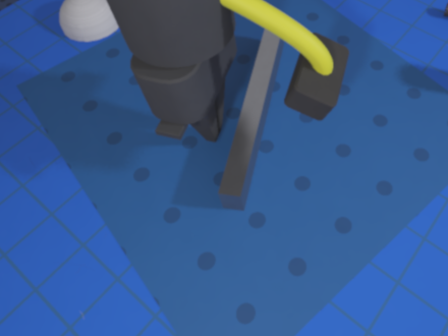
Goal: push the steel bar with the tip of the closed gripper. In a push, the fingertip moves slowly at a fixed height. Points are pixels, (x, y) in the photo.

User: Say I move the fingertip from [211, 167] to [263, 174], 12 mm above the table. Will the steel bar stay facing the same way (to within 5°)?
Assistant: No.
